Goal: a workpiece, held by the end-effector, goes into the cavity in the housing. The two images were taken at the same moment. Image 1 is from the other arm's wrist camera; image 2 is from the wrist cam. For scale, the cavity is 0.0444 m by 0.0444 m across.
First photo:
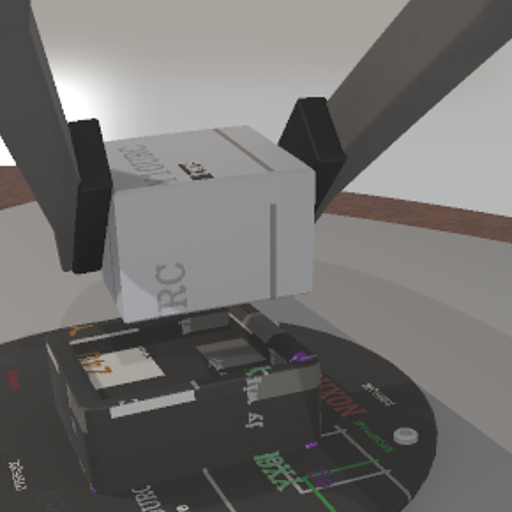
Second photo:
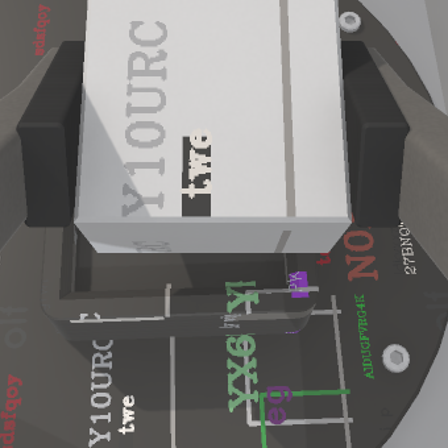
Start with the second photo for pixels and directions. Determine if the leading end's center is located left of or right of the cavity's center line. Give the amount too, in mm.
Right, 7.6 mm
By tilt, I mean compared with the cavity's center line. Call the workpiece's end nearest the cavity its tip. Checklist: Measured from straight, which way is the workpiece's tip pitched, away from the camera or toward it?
The tip is pitched 7° away from the camera.
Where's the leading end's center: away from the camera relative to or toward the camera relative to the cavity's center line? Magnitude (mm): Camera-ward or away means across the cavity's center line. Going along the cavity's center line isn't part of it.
Away, 1.5 mm
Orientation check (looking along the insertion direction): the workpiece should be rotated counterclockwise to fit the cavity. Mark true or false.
True
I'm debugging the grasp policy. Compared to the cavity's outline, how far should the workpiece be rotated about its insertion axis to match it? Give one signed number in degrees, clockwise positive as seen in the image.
-2°
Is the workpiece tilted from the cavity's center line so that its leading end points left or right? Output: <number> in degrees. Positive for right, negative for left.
0
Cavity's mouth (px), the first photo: x=172, y=344
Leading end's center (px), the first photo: x=194, y=273
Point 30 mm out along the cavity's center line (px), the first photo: x=161, y=225
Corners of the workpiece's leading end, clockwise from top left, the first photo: x=93, y=257, x=248, y=233, x=308, y=293, x=127, y=323
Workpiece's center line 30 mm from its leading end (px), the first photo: x=189, y=154
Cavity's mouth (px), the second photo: x=178, y=182
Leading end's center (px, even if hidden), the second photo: x=213, y=143
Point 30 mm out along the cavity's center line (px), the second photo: x=172, y=122
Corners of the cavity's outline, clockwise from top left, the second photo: x=79, y=94, x=273, y=88, x=289, y=282, x=69, y=289
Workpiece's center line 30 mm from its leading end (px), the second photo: x=212, y=90
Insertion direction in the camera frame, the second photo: [0.00, 0.49, 0.87]
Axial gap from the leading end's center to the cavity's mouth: 16.6 mm
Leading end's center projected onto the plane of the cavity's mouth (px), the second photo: x=213, y=174
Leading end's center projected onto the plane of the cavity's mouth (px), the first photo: x=199, y=336
